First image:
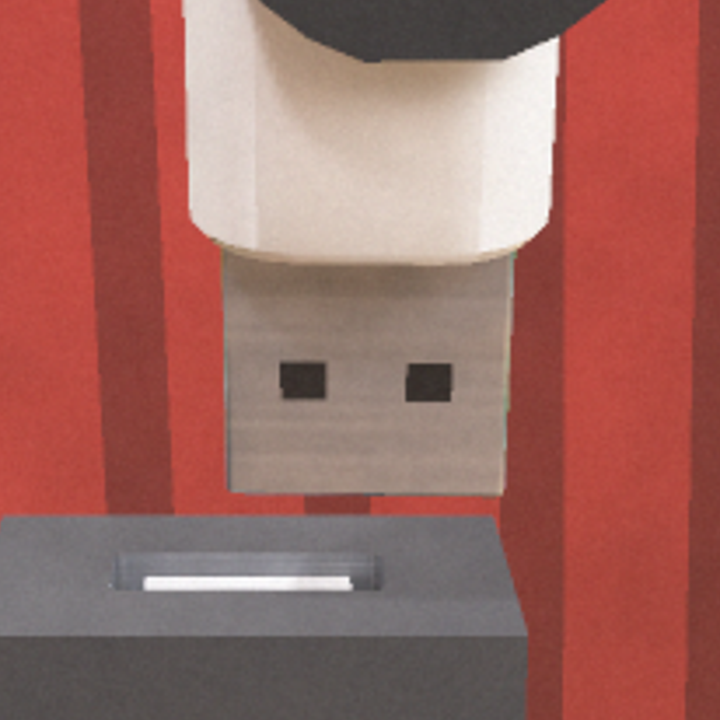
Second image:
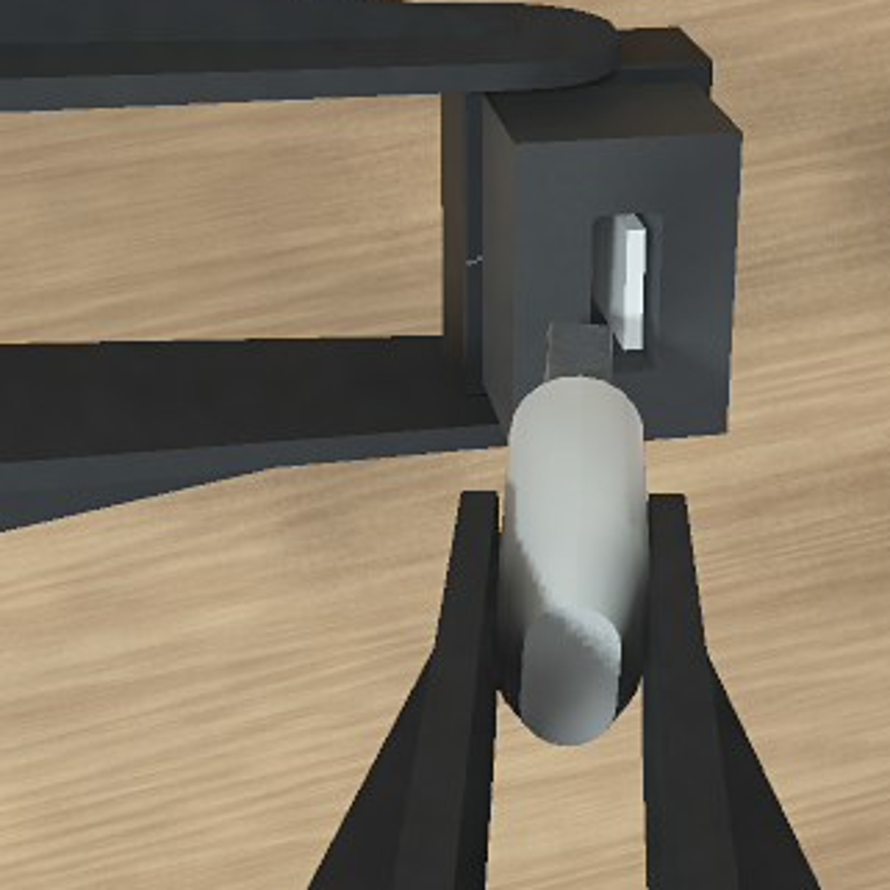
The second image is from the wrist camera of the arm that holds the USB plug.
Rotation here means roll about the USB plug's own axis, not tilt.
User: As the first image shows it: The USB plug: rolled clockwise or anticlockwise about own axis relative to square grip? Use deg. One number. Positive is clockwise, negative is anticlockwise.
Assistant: 2.8

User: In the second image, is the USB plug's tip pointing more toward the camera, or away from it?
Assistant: Away
